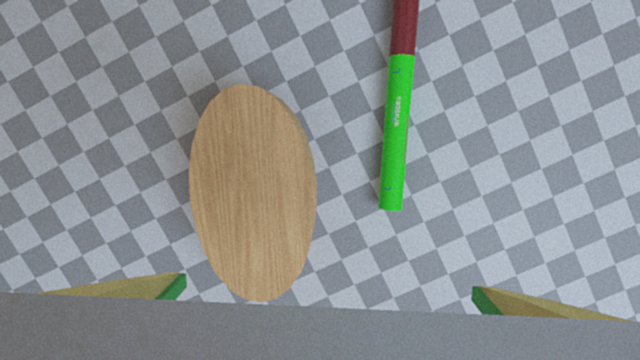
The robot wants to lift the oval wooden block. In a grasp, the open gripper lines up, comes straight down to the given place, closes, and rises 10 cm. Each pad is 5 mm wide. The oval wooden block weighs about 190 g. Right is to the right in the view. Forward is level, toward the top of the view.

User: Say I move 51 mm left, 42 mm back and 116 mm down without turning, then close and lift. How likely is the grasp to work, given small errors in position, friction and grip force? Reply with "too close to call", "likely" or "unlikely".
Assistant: too close to call

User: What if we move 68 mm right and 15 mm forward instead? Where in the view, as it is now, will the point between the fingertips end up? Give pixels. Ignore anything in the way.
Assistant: [533, 246]

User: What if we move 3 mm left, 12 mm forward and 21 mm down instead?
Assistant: [320, 233]

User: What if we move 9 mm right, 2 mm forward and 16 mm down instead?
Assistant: [351, 263]

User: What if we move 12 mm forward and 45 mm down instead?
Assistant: [329, 217]

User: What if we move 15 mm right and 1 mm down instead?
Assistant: [371, 286]

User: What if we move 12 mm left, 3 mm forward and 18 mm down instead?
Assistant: [297, 257]
